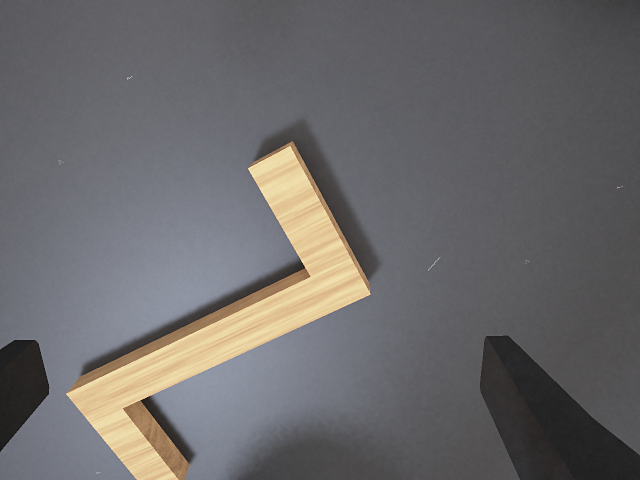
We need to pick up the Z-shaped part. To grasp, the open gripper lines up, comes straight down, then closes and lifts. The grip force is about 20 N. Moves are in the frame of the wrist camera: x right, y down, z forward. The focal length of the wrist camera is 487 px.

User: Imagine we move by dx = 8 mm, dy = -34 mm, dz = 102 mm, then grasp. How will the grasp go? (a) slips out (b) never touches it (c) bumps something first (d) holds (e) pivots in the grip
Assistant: d

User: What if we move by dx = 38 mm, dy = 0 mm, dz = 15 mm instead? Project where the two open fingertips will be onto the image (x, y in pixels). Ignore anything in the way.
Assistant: (210, 351) and (602, 348)

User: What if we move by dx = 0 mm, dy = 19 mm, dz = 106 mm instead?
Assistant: (172, 348) and (405, 346)
